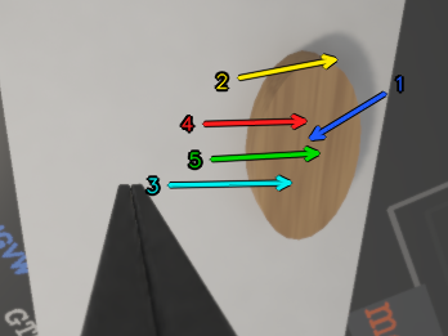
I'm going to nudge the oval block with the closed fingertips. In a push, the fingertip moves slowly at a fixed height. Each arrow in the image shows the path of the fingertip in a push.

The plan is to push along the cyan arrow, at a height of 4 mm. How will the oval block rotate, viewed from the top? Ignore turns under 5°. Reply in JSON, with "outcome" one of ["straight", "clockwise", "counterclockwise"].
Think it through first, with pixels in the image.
The push goes from [170, 185] to [288, 182].
In the image, it goes mostly right.
The center of mass is at [300, 149]. Projected to the push's height, it's at [296, 145].
The push's line passes below the center of mass.
Pushing right, below the center of mass, turns it counterclockwise.
Answer: {"outcome": "counterclockwise"}
